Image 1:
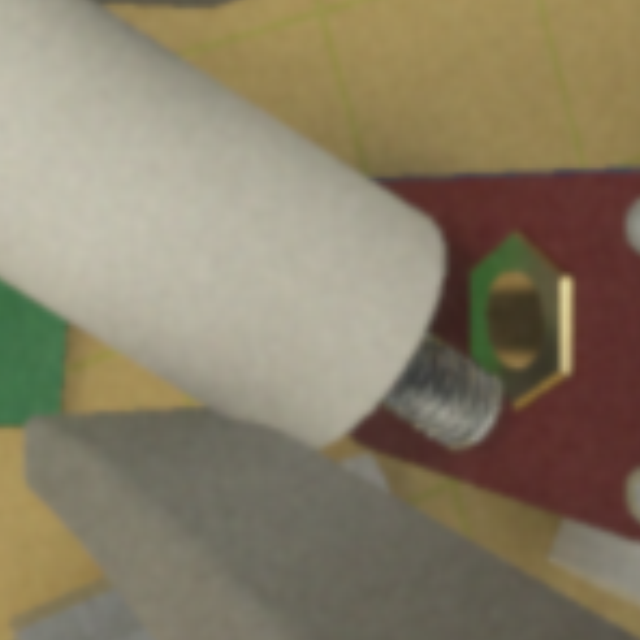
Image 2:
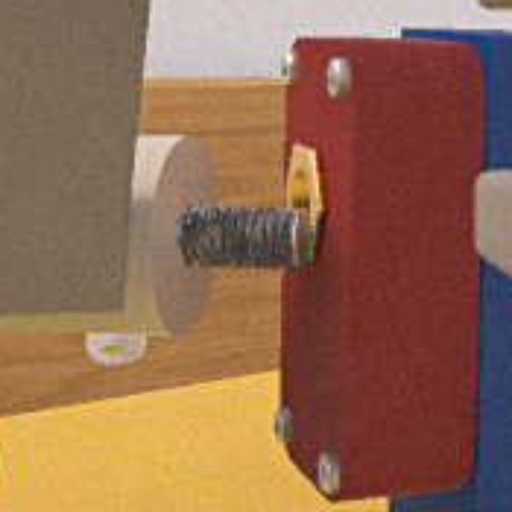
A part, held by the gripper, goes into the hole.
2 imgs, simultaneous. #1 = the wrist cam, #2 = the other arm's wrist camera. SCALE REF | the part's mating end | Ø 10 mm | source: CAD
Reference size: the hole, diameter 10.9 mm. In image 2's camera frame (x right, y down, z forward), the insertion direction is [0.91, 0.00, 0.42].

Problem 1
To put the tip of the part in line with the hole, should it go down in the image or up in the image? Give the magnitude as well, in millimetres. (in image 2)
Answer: up, 5.9 mm
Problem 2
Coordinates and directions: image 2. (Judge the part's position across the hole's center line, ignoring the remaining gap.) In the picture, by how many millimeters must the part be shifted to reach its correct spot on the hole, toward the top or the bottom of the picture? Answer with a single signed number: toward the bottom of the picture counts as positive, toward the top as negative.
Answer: -5.9 mm
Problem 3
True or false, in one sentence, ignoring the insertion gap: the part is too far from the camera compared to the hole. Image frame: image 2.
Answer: False, it is not too far from the camera.
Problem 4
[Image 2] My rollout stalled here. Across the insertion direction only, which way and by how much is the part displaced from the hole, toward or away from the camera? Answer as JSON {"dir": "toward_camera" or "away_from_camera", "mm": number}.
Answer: {"dir": "toward_camera", "mm": 10.3}
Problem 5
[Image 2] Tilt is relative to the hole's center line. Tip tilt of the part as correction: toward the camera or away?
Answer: As correction, the tip should be tilted 31° away from the camera.
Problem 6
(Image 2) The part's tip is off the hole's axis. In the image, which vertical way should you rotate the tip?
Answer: Up
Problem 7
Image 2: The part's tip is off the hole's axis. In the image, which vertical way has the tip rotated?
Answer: Down
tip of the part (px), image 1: (473, 412)
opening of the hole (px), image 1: (513, 319)
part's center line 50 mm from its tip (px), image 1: (123, 188)
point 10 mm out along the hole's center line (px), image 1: (437, 321)
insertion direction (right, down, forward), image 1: [0.96, 0.00, 0.29]
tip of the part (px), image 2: (304, 238)
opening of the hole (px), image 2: (301, 201)
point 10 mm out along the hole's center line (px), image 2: (240, 203)
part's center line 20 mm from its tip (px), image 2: (180, 235)
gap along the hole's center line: 2.5 mm
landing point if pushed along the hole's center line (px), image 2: (320, 238)
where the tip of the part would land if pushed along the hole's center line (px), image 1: (491, 411)
